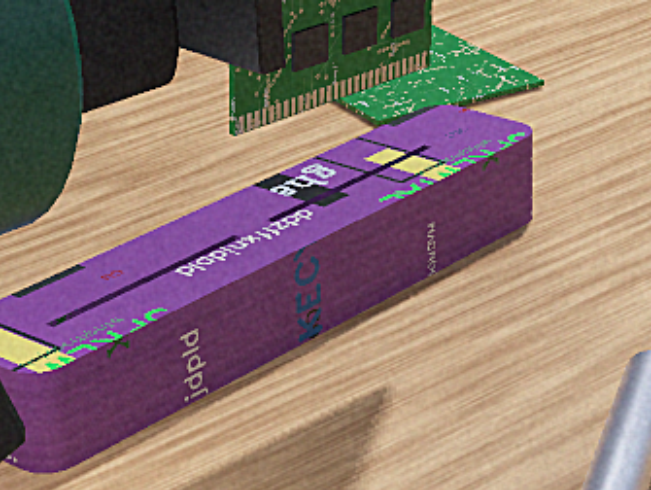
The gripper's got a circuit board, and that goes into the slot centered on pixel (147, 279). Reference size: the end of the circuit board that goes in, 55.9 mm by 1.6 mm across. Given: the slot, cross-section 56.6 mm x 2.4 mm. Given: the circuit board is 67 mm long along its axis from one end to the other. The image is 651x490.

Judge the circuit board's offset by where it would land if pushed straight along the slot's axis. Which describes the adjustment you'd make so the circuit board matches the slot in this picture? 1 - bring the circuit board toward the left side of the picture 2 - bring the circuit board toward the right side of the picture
1

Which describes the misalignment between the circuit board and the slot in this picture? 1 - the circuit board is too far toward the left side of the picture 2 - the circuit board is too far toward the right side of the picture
2

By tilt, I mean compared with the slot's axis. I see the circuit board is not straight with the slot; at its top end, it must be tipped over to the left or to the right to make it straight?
It must be tipped to the left.

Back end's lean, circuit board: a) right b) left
a

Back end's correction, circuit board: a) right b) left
b

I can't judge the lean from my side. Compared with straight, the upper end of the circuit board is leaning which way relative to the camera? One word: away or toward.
toward

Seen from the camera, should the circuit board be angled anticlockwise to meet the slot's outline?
Yes

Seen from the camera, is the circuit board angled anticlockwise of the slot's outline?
No
